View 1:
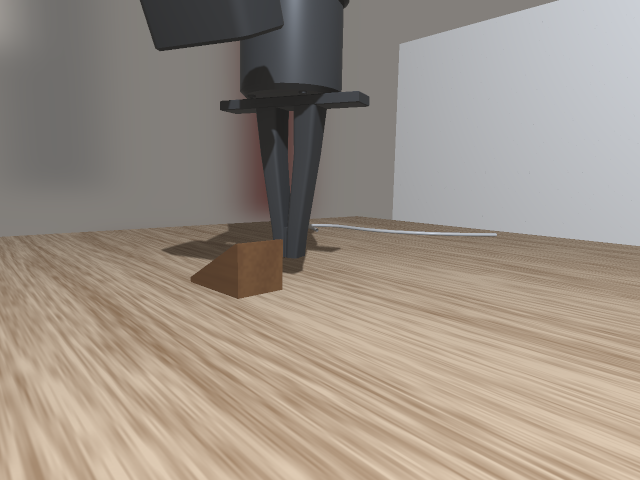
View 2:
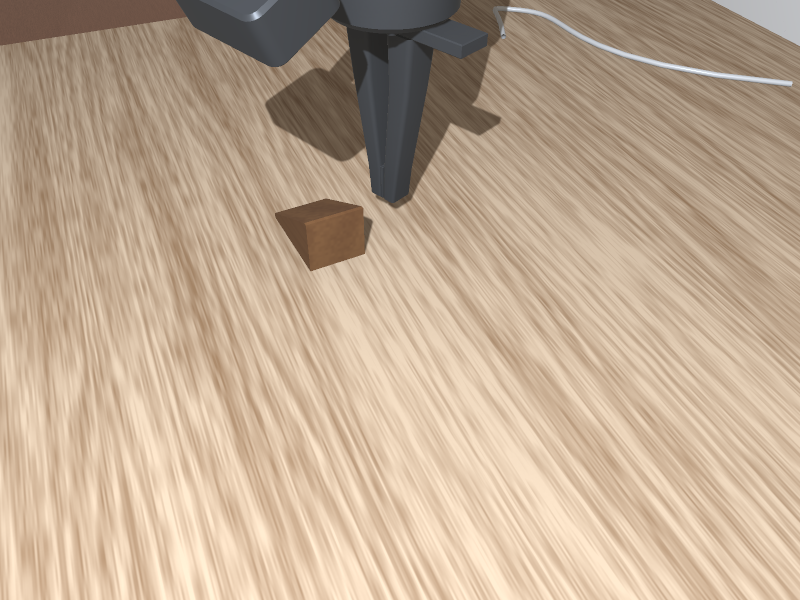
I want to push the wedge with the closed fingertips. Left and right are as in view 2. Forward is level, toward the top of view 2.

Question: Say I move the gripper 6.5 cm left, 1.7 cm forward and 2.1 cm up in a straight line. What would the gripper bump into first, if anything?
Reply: Nothing
